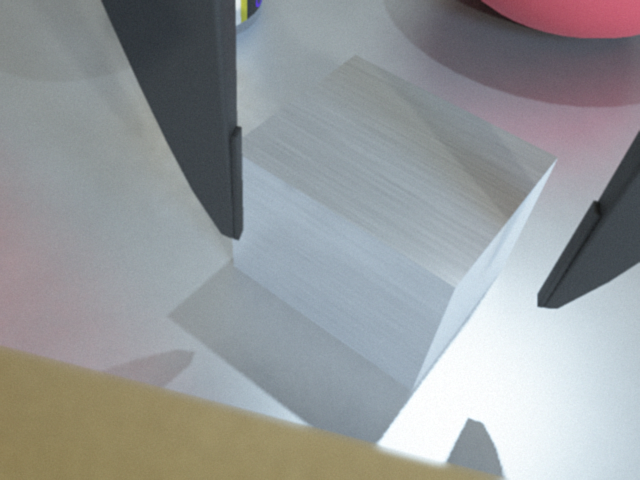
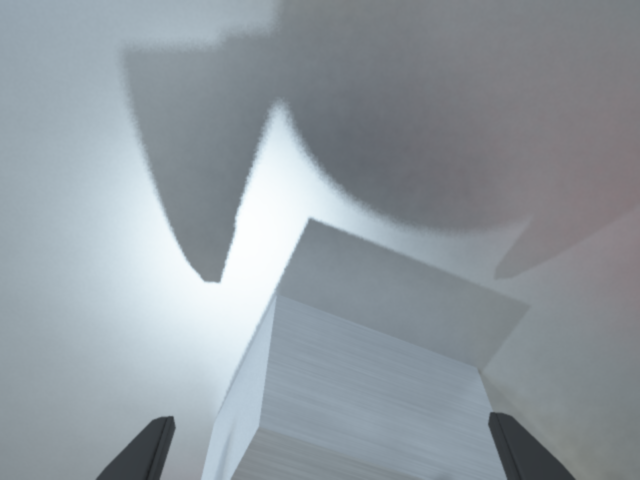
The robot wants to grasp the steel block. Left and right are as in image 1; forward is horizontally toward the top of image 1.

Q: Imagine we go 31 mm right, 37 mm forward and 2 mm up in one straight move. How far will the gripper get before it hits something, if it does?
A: About 10 mm
